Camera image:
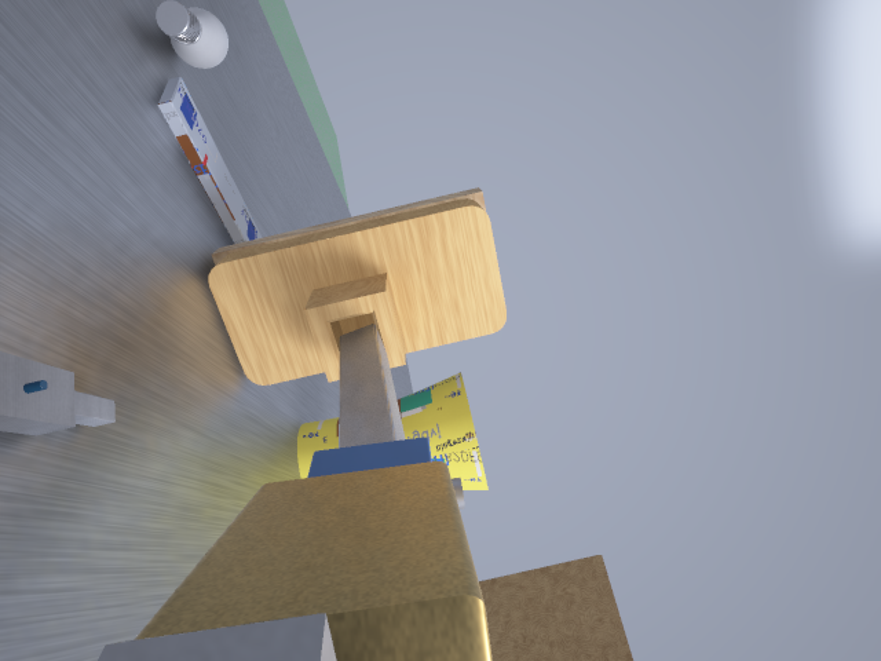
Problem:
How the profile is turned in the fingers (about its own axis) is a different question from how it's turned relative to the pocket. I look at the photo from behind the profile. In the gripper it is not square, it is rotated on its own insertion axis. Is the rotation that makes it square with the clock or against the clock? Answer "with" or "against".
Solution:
with
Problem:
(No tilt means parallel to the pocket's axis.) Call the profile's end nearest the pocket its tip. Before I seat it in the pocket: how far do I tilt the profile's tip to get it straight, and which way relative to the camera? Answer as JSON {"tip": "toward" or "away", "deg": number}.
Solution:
{"tip": "toward", "deg": 4.6}
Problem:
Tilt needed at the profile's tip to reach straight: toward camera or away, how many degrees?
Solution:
Toward, 4.6°
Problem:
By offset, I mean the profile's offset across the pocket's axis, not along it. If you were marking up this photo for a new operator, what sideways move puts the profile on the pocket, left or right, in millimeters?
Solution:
Left, 3.3 mm
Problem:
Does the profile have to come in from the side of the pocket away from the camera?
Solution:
Yes
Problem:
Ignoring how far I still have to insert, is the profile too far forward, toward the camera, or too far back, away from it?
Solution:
It's too far back.
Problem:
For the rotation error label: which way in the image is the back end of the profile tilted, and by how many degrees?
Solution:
Right, 4.5°
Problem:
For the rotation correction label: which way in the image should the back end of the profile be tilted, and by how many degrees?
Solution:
Left, 4.5°
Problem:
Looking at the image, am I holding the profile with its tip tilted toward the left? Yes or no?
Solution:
Yes
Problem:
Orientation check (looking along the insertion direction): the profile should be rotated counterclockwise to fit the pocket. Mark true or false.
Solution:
False
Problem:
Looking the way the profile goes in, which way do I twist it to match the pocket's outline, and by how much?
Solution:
Clockwise, 5.9°
